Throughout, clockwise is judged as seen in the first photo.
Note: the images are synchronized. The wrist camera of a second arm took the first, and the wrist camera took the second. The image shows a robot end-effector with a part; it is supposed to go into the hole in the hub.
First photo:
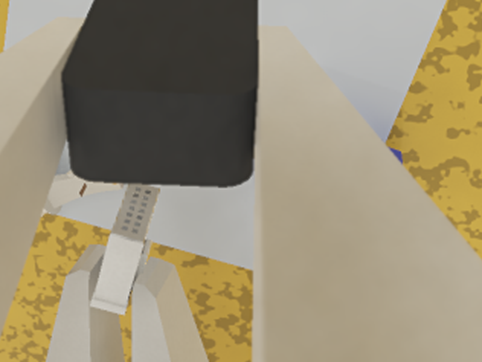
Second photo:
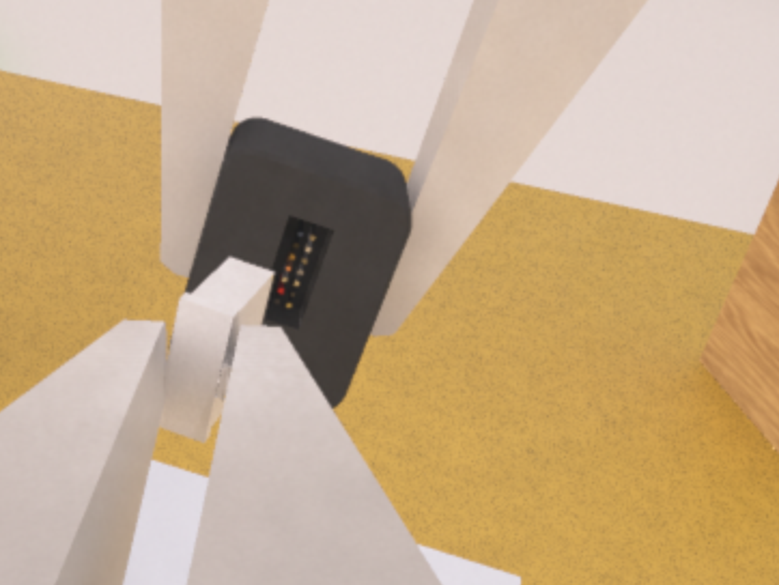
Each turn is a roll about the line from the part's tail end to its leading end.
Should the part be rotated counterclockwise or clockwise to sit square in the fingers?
clockwise
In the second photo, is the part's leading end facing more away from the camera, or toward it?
away
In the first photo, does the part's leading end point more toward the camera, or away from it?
toward
